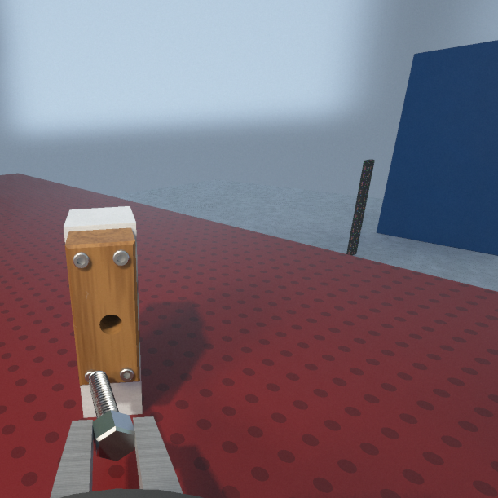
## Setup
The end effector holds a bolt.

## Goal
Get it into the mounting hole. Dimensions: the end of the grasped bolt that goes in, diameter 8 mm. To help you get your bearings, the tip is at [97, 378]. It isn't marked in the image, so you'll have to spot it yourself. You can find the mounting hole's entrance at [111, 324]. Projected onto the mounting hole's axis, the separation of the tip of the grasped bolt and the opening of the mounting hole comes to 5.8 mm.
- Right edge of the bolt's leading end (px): [107, 377]
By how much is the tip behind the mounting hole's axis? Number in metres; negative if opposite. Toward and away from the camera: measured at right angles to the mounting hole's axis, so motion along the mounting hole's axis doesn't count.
0.021
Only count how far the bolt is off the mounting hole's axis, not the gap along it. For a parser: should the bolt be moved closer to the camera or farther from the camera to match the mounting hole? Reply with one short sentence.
It should be moved closer to the camera.
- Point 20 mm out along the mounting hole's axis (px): [112, 353]
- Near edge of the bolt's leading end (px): [97, 370]
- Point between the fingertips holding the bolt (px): [113, 425]
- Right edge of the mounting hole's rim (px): [122, 324]
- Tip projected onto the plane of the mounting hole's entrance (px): [97, 369]
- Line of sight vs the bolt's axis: 38 degrees
